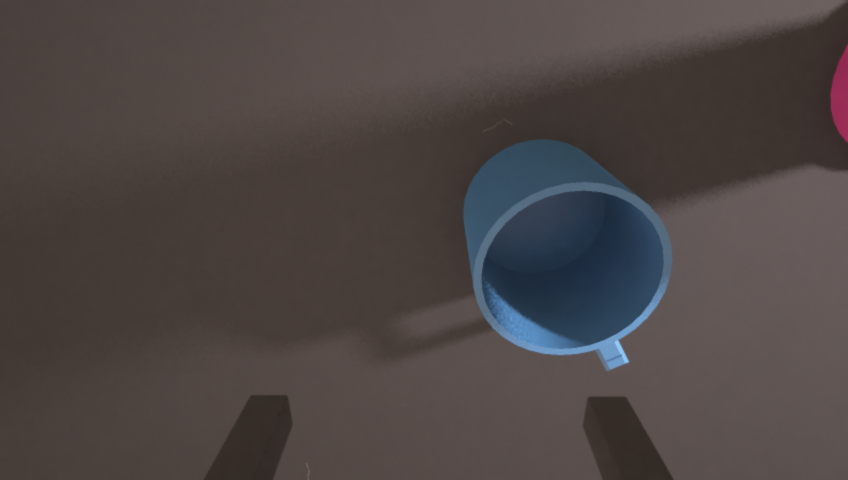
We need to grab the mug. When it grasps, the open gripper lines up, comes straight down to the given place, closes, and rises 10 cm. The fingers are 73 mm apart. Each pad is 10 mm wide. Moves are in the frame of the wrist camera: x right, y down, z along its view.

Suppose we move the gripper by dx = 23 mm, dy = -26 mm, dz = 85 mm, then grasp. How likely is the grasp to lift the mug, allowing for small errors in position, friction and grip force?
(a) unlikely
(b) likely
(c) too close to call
c

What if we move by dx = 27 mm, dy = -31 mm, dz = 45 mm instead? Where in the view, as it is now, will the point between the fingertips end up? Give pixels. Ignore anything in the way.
(512, 272)
